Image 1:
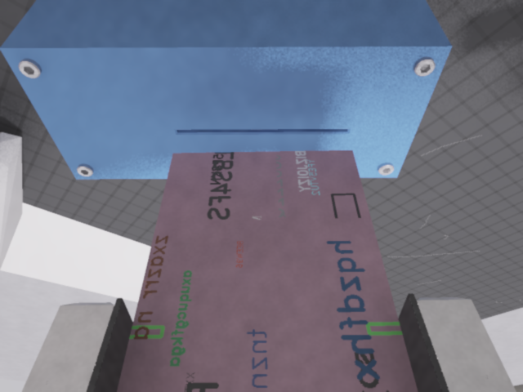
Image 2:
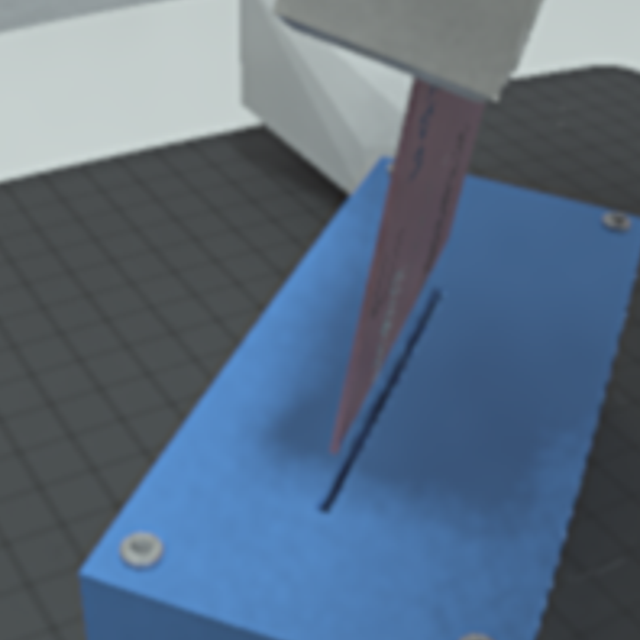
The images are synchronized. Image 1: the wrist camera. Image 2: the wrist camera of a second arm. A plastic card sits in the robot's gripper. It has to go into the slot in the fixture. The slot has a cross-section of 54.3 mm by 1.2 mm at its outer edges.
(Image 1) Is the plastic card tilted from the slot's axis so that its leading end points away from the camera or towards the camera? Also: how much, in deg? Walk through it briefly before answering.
Leading end at [262, 152]
50 mm back along its center line: [265, 304]
If it were straight, that would be at [264, 314]
The difference has a component of 8.6 px towards the camera
At about 1.78 px/mm, that's 8.6 / 1.78 = 4.8 mm
Its tail end leans asin(4.8 / 50) = 6° that way, so its leading end points away from the camera
=> Away, 6°
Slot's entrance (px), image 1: [262, 131]
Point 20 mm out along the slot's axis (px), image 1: [262, 179]
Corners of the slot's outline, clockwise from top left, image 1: [179, 130], [345, 130], [344, 132], [180, 133]
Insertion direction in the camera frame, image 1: [0.00, -0.79, 0.62]
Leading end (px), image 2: [396, 332]
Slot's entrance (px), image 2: [389, 385]
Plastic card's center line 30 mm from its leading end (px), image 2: [444, 139]
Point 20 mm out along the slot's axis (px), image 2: [404, 264]
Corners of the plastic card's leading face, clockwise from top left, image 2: [440, 242], [446, 244], [340, 448], [332, 445]
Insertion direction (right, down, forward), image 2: [-0.11, 0.78, 0.61]
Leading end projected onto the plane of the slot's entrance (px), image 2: [389, 386]
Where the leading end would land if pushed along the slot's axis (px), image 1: [262, 131]
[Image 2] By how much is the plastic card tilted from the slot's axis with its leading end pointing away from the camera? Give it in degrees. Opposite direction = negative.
1
